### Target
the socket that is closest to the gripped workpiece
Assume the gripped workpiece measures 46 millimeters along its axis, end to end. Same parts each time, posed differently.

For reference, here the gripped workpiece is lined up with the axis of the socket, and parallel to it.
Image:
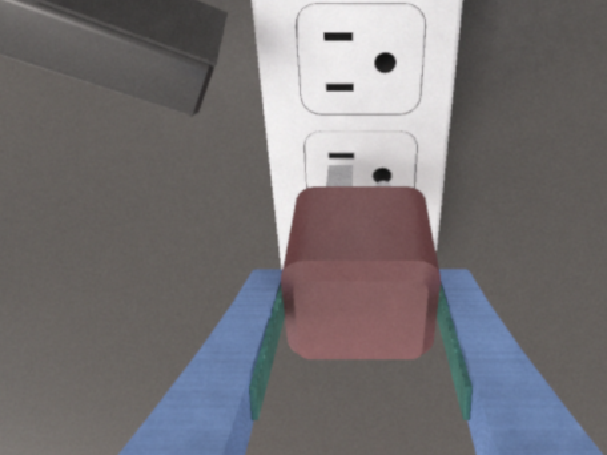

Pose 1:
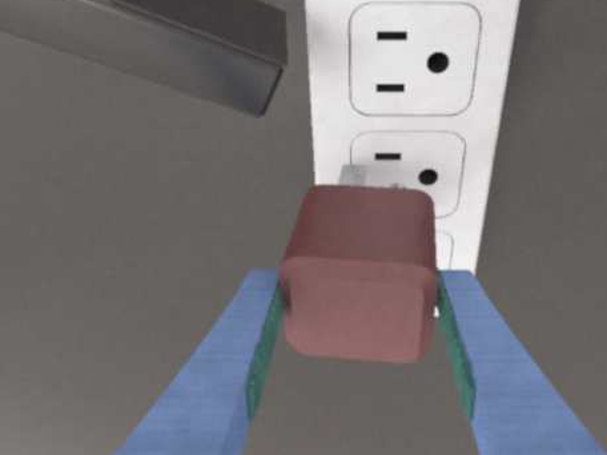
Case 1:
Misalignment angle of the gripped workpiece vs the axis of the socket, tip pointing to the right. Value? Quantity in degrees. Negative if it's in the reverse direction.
6
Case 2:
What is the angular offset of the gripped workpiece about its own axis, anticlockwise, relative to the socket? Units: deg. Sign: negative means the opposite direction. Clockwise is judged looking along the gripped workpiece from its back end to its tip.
0

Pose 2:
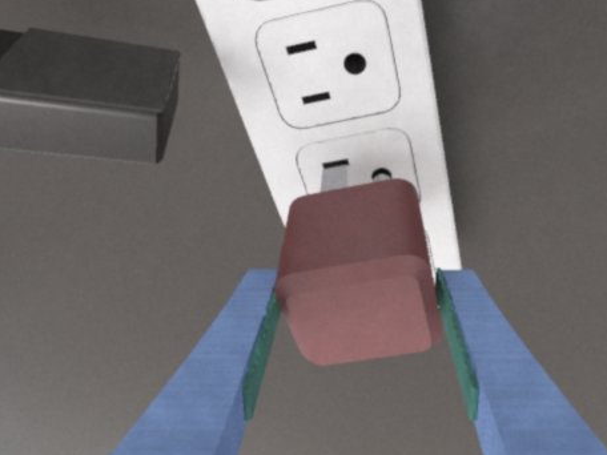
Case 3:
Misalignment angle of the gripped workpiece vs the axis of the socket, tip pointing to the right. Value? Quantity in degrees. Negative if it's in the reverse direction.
0
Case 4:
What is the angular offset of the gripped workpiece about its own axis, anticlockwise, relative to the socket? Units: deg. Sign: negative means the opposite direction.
0
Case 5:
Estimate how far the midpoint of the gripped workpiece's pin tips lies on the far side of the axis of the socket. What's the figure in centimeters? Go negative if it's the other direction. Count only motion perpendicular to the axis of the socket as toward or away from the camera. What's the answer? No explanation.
-0.02

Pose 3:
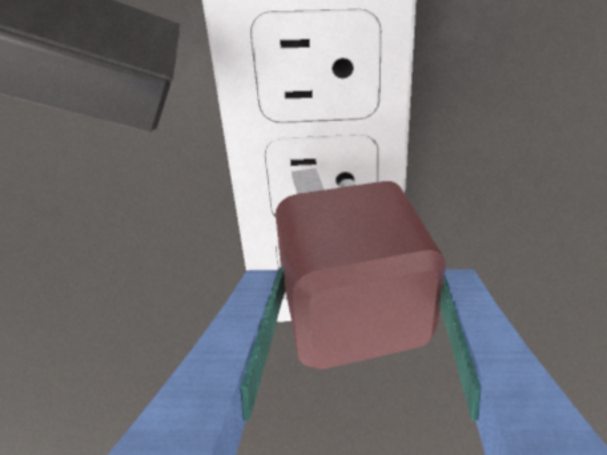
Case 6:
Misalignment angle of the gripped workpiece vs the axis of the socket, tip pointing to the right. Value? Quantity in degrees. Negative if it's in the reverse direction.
-10
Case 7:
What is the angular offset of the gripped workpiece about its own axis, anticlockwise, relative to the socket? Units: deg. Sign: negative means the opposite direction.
0
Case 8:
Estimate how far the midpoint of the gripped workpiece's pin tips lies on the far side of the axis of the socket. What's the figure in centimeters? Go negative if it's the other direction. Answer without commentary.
-0.17

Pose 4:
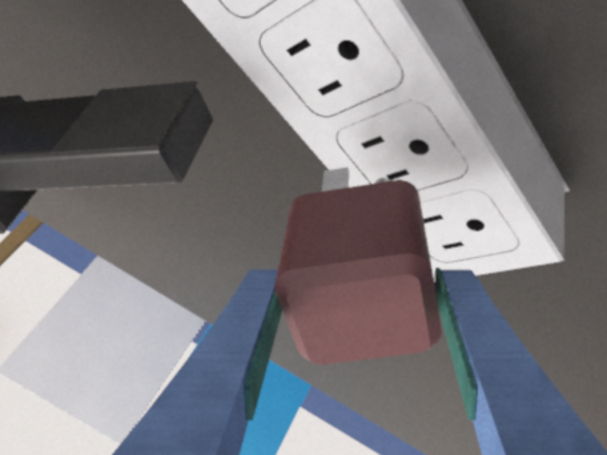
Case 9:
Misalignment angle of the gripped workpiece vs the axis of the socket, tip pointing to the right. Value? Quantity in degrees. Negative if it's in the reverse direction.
-12
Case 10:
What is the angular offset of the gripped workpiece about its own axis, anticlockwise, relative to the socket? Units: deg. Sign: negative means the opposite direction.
-24
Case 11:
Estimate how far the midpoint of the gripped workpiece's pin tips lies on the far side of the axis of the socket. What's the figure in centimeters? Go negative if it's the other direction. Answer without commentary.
0.57

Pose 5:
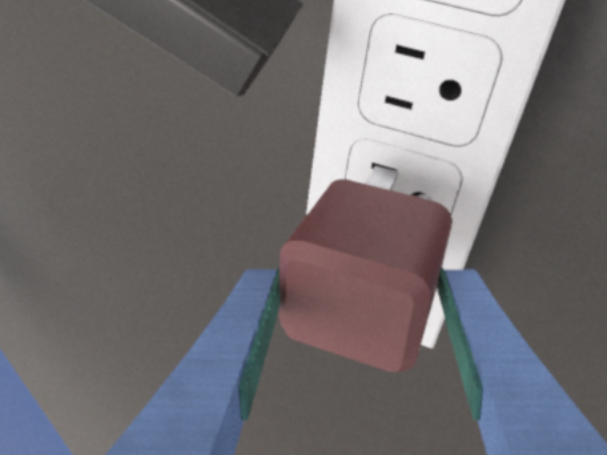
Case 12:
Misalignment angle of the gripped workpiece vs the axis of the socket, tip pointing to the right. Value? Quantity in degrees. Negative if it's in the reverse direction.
3
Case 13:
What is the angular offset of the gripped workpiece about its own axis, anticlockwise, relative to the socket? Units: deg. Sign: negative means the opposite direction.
4
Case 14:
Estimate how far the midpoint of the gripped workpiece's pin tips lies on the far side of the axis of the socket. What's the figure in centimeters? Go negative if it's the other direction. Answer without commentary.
-0.12
